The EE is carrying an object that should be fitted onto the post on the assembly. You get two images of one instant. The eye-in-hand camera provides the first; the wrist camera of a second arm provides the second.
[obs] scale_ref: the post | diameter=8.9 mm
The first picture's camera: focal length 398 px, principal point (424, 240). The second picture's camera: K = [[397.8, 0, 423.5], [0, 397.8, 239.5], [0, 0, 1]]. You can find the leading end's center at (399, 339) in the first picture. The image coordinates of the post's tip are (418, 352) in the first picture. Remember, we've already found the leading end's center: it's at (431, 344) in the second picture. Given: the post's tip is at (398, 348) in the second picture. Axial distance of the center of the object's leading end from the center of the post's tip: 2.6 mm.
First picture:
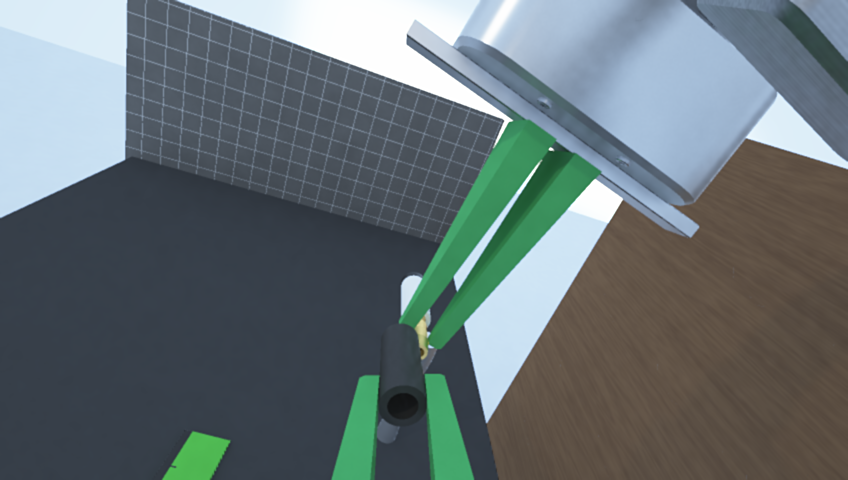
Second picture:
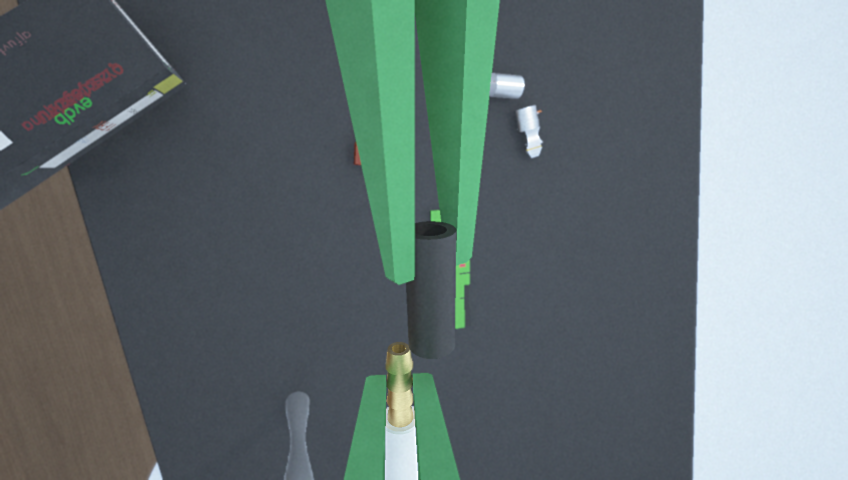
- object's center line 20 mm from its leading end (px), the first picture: (401, 370)
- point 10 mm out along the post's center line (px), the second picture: (398, 321)
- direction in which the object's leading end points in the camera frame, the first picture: [-0.08, -0.28, 0.96]
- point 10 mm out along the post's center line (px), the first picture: (420, 367)

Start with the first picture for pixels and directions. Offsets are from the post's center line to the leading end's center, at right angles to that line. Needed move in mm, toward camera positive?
-7.6 mm

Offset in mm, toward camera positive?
7.6 mm
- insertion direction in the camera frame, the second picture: [0.00, 0.93, 0.37]
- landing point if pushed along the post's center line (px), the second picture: (431, 351)
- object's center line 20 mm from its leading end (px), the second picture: (430, 287)
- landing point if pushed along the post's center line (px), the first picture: (399, 336)
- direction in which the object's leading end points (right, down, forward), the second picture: [0.02, 0.93, 0.38]

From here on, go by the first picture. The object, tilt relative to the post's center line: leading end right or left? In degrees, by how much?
1° left

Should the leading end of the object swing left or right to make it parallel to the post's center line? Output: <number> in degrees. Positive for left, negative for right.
-1

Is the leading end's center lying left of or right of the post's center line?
left

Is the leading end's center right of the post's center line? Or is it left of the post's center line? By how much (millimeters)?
7.2 mm left
